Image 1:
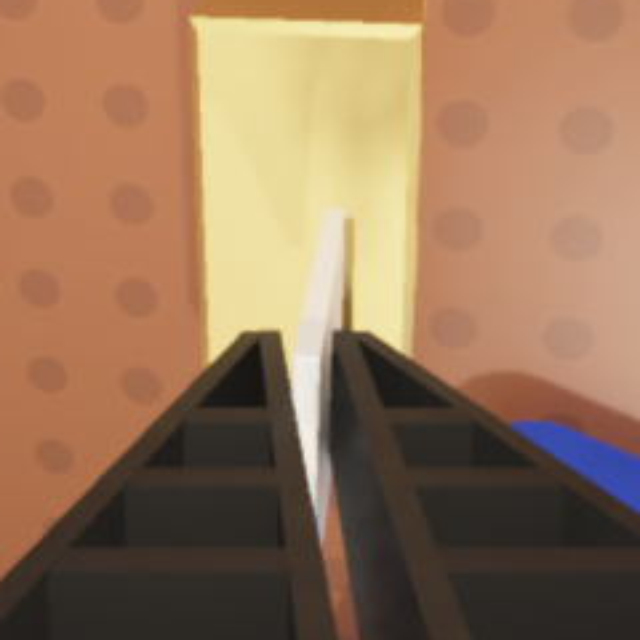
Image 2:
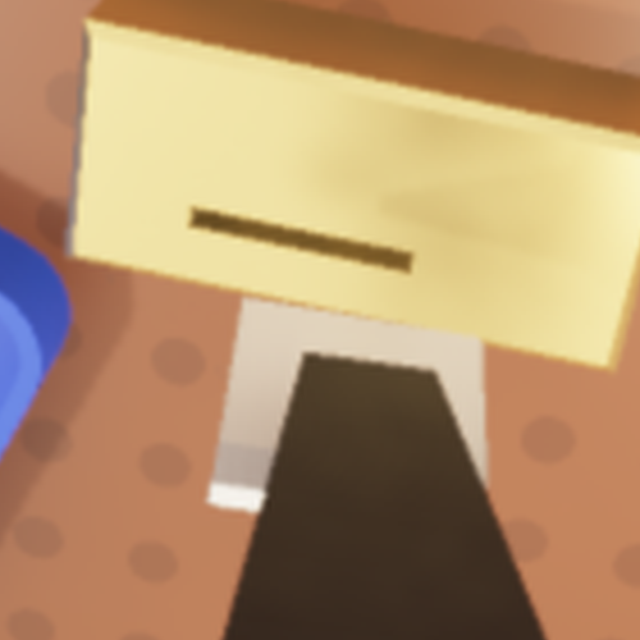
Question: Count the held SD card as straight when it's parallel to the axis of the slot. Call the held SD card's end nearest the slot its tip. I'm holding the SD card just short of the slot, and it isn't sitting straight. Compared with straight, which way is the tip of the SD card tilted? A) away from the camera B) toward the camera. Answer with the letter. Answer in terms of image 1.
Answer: A
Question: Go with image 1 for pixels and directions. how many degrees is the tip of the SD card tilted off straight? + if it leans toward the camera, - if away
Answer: -6.4°
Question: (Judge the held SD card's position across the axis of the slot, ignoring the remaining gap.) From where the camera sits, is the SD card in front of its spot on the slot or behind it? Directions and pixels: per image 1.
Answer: in front
